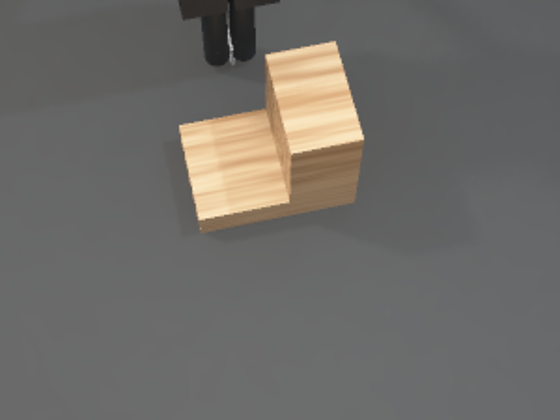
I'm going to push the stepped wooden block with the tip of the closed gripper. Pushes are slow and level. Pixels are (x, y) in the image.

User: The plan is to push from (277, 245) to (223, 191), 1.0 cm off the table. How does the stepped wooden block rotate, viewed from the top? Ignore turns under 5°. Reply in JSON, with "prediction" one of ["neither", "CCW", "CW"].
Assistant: {"prediction": "CW"}
